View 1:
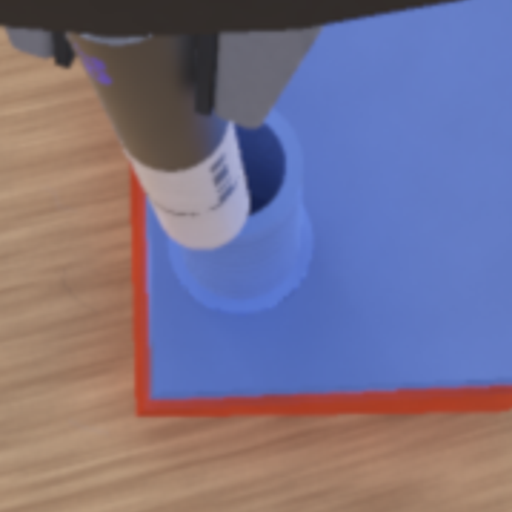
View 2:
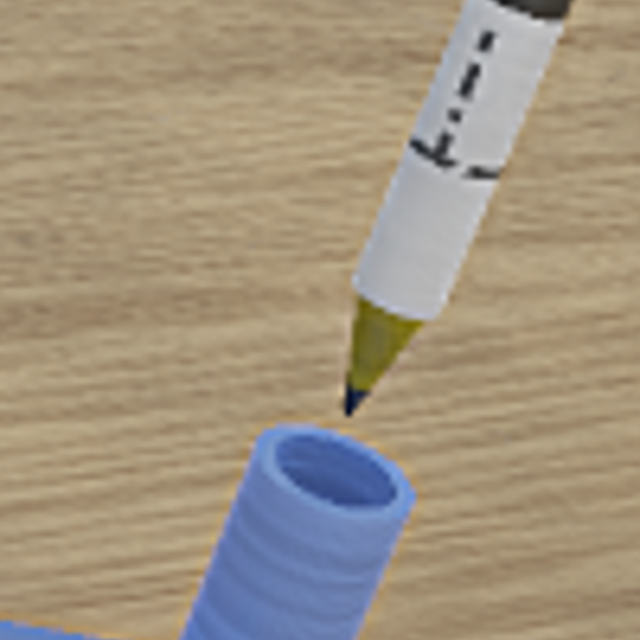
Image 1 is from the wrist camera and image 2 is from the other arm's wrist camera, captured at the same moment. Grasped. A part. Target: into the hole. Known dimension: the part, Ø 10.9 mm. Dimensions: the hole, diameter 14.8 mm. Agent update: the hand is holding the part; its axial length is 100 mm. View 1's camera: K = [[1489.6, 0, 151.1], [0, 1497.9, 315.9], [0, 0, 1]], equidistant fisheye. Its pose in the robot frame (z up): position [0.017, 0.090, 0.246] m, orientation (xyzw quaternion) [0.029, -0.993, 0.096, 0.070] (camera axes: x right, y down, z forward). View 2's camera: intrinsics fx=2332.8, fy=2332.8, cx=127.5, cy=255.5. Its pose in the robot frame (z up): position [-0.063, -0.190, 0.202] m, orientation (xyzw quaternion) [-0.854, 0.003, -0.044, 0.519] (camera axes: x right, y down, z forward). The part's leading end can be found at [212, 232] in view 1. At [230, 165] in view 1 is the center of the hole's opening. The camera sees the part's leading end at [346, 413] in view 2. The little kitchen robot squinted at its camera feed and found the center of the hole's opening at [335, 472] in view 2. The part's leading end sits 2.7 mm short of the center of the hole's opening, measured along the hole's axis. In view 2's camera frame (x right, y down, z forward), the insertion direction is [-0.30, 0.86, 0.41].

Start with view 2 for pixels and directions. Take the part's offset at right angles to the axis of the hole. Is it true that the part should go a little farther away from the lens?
No
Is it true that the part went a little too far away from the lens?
Yes
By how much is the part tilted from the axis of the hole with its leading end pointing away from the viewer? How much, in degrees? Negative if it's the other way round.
-2
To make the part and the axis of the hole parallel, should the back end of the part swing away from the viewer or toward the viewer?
Toward
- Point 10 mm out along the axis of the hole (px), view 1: [227, 142]
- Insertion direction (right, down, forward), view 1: [0.09, 0.18, 0.98]
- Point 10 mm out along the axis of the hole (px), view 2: [364, 398]
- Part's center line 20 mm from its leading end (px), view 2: [408, 265]
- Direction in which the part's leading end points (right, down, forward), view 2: [-0.32, 0.87, 0.38]
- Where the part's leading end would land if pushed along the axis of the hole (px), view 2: [339, 432]
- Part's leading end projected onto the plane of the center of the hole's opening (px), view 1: [213, 236]
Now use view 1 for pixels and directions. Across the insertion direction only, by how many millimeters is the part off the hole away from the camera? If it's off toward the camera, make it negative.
-9 mm
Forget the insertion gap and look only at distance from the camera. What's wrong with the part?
Too close to the camera.
